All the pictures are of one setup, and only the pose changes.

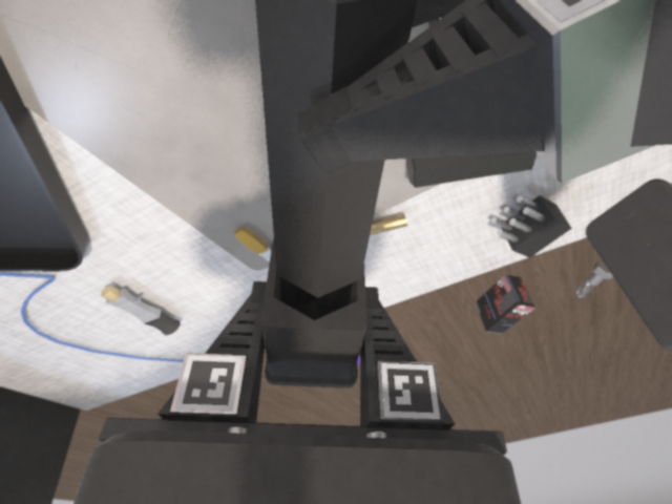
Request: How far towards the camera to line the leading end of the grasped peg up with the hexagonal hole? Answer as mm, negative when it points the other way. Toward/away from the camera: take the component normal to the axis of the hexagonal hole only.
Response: -0.2

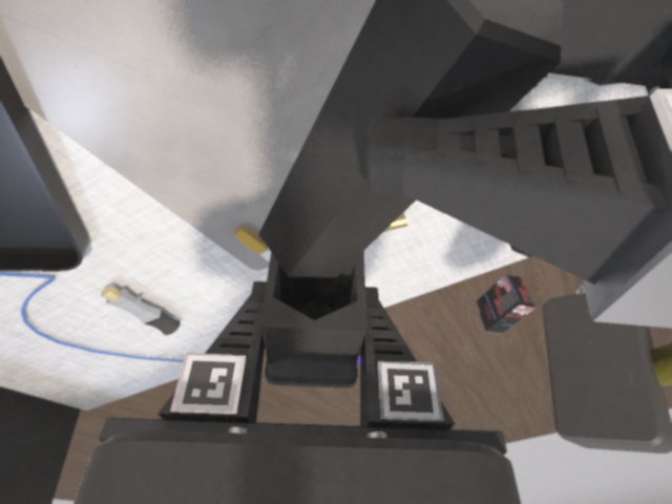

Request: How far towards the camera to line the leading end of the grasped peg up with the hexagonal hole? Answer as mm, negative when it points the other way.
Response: 0.5

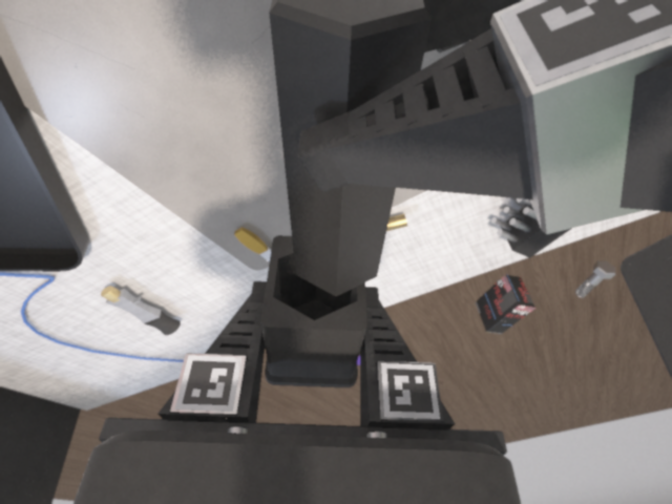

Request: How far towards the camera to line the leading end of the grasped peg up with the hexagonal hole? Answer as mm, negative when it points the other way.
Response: 2.9

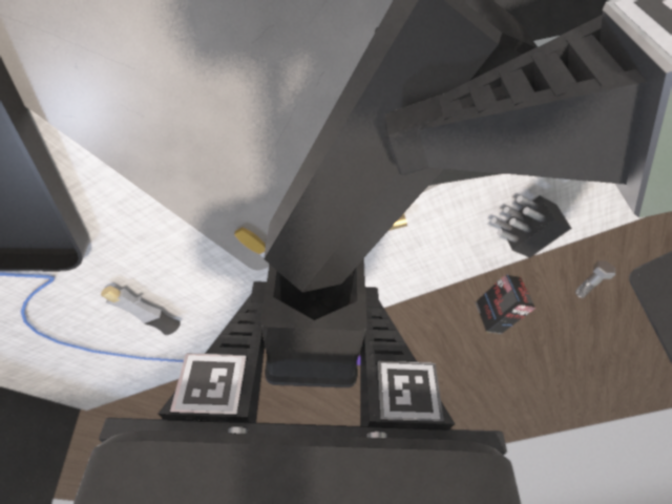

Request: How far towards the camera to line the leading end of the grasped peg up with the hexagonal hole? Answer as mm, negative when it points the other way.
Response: 0.5
